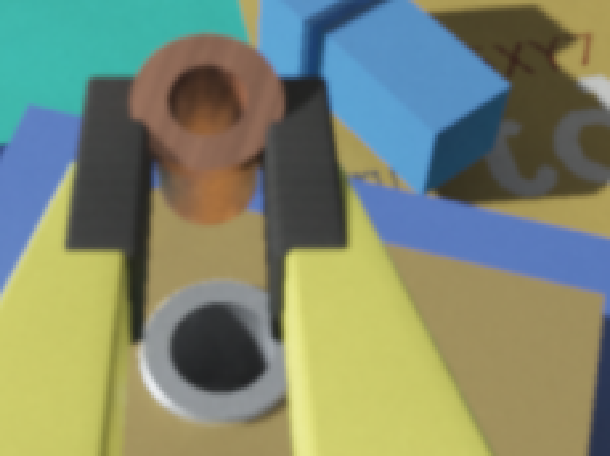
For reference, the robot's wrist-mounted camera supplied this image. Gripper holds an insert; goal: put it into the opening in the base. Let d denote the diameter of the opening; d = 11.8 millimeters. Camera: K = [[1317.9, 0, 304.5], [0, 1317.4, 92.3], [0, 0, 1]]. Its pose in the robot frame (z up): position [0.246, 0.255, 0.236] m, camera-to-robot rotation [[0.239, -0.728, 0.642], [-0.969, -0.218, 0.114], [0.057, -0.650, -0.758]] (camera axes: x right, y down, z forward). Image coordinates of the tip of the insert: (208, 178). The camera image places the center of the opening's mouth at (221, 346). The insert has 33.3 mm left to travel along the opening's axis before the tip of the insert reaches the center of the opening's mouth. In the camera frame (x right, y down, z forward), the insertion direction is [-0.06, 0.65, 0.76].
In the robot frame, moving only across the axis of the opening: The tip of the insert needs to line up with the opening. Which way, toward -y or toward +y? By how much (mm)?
-y, 1.1 mm
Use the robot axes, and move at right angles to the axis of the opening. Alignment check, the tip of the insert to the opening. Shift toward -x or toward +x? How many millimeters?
+x, 1.6 mm
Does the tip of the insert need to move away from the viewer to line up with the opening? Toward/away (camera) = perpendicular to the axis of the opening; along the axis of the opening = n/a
yes
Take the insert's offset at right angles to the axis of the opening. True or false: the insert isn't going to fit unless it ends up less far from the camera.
False
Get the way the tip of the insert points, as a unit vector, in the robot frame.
[0.22, 0.06, -0.97]
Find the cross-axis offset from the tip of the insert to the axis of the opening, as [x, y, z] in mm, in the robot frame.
[1.6, -1.1, 0.0]
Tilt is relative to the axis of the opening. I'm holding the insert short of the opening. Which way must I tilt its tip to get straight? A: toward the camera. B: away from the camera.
A
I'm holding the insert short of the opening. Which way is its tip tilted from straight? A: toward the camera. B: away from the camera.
B
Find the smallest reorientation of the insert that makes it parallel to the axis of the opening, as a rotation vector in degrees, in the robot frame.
[-3, 13, 0]
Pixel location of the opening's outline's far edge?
(221, 301)
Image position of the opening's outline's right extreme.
(273, 346)
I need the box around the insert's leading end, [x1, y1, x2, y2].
[157, 133, 258, 225]
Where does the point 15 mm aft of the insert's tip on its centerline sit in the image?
(207, 105)
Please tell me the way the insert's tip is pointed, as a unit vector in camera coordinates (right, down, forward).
[-0.06, 0.46, 0.89]
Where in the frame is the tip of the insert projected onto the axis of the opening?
(224, 168)
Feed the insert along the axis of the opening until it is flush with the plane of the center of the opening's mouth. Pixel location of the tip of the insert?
(207, 356)
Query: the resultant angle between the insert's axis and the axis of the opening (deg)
13°
